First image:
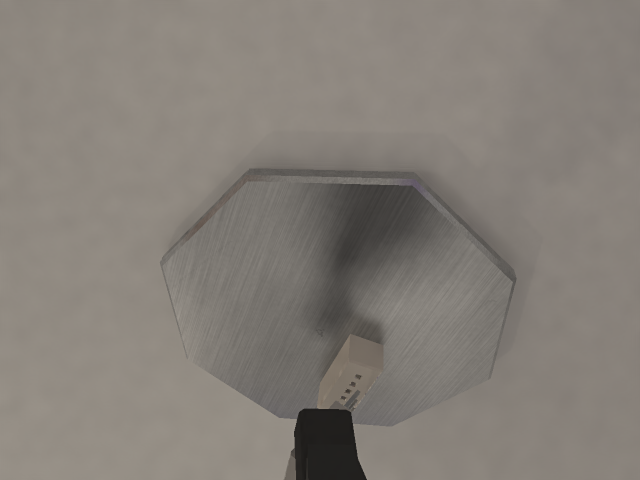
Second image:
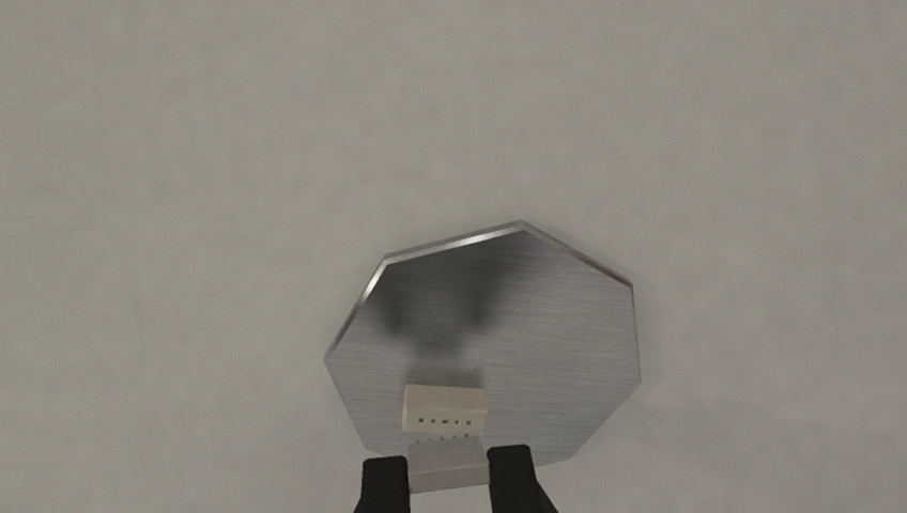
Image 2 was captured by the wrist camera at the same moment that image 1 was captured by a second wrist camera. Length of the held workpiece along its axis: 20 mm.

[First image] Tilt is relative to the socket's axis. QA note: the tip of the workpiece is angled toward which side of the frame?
Right
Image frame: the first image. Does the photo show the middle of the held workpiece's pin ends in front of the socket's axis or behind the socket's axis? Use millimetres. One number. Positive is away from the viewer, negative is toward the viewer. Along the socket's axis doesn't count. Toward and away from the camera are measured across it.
1.1
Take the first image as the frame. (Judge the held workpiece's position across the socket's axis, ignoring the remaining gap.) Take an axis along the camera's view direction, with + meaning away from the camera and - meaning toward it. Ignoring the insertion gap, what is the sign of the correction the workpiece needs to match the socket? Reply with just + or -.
-
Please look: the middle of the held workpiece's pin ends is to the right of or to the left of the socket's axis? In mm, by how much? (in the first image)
1.1 mm right
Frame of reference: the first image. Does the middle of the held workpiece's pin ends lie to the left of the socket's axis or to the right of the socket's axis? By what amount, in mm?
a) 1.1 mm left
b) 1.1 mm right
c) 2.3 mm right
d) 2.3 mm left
b
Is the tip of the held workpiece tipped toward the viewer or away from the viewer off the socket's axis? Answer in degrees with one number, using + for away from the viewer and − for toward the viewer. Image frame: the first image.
8
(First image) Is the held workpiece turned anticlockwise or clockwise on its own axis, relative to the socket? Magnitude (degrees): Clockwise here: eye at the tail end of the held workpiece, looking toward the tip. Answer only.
11° anticlockwise
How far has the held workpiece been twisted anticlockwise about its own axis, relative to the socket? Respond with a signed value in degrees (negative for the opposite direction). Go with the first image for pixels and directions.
11
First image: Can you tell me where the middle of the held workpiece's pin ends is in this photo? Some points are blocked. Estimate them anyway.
[352, 408]
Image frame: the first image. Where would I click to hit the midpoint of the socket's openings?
[348, 391]
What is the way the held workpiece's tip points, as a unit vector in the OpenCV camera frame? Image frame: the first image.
[0.56, -0.38, 0.74]
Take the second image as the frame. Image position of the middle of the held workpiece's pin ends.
[442, 438]
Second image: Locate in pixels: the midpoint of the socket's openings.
[445, 422]
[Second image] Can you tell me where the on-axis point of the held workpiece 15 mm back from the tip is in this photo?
[447, 467]
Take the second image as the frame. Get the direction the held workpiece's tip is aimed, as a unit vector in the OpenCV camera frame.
[-0.09, 0.05, 0.99]
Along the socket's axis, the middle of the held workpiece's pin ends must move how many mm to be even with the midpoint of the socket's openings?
3.1 mm
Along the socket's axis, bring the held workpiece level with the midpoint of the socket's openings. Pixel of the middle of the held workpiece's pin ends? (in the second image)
[441, 427]
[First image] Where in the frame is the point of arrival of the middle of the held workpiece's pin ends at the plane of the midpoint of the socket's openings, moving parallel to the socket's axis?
[353, 395]
